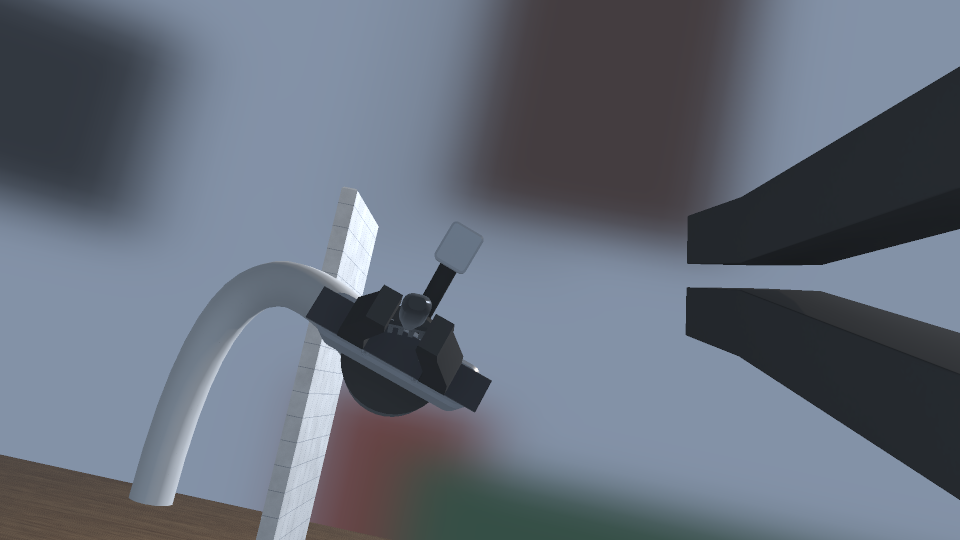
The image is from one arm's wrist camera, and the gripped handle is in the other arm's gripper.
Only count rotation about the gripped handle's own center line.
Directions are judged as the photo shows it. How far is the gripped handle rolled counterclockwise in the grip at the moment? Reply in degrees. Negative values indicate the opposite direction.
17
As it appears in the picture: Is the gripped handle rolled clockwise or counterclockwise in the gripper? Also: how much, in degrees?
counterclockwise, 17°
